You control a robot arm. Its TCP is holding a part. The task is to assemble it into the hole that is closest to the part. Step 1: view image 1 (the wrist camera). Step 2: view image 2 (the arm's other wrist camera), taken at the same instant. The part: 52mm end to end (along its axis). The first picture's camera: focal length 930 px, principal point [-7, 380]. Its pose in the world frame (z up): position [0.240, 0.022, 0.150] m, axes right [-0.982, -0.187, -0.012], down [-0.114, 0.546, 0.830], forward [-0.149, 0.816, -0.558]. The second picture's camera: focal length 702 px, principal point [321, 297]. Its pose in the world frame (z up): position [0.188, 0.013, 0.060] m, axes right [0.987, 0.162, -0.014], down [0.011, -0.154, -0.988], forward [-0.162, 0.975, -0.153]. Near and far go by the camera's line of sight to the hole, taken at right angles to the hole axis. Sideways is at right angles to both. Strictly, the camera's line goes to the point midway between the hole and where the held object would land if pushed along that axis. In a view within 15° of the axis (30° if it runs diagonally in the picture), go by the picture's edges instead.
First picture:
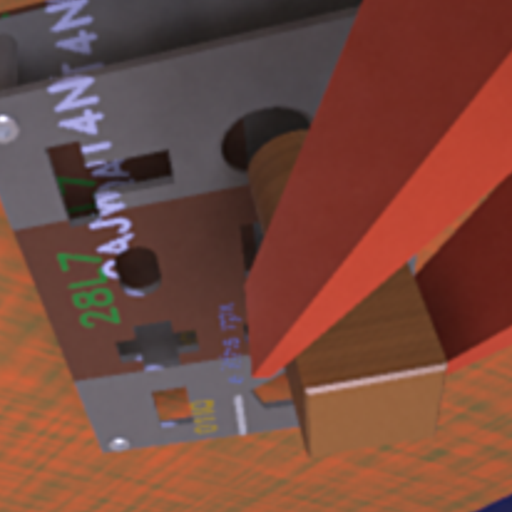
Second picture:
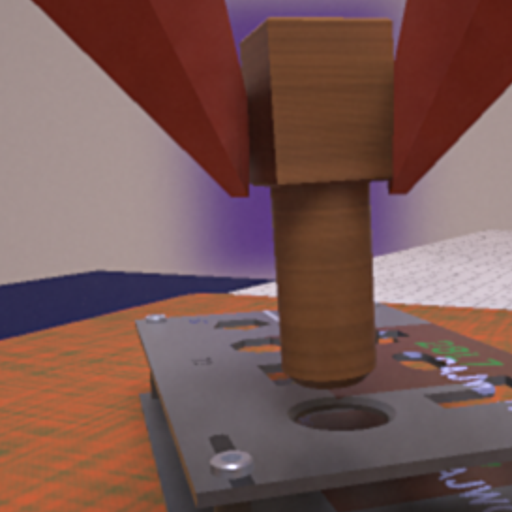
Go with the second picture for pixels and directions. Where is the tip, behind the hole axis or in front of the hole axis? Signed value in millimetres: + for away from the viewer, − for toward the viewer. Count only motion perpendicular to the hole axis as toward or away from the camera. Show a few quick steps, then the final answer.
The second picture: tip at [329, 378], hole at [341, 412]
The first picture: tip at [290, 158], hole at [267, 146]
Let g be the gap along the axis, d the offset away from the second picture's camera, and s the offset to the right in the second picture
s ≈ -1.9 mm
In the second picture it looks 5.3 mm out along the axis: 0.95 g + 0.31 d = 5.3
In the first picture it looks 2.9 mm out along the axis: 0.7 g + 0.65 d - 0.3 s = 2.9
Solving: g = 6.8 mm, d = -3.7 mm
Answer: -3.7
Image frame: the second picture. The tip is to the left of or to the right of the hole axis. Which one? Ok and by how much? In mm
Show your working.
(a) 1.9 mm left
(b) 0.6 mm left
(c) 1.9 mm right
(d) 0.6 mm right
Tip at [329, 378], hole at [341, 412]
Gap along the axis ≈ 6.8 mm
Pushed straight in, it lands at [330, 419]
Its miss has a component of 11.5 px to the left
Scale that way ≈ 6.16 px/mm
Offset = 11.5 / 6.16 = 1.9 mm
Answer: a
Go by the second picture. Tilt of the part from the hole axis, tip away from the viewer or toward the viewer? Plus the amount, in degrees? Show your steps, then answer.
If it were straight, the part would be seen about 75° from end-on
It's seen about 73° from end-on
Its back end leans 75 - 73 = 2° toward the viewer, so its tip points away from the viewer
Answer: away, 2 degrees
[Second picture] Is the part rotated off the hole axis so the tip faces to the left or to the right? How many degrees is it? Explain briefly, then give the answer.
Tip at [329, 378]
50 mm back along its center line: [312, 46]
If it were straight, that would be at [325, 48]
The difference has a component of 13.0 px to the left
At about 6.84 px/mm, that's 13.0 / 6.84 = 1.9 mm
Its back end leans asin(1.9 / 50) = 2° that way, so its tip points to the right
Answer: right, 2 degrees
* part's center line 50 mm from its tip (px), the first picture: [369, 402]
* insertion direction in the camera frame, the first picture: [0.01, -0.83, 0.56]
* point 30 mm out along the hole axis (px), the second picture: [340, 229]
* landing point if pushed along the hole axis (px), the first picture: [284, 130]
